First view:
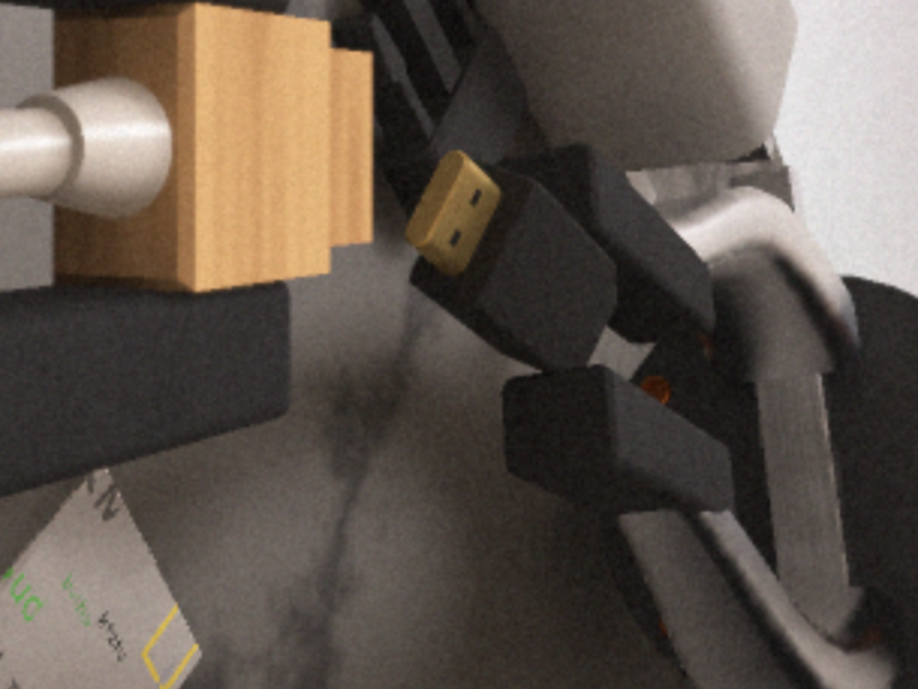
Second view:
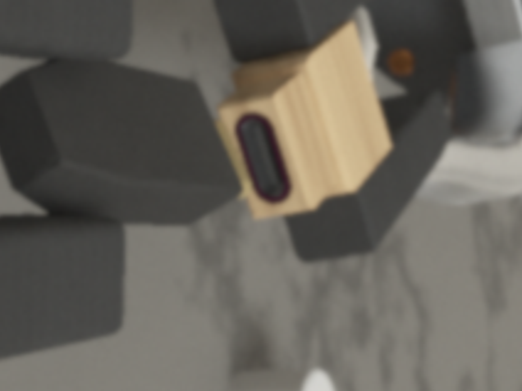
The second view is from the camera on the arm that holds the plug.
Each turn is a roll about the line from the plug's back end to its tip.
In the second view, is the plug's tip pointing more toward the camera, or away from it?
Away
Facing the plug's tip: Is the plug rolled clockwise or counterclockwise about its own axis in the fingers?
Clockwise
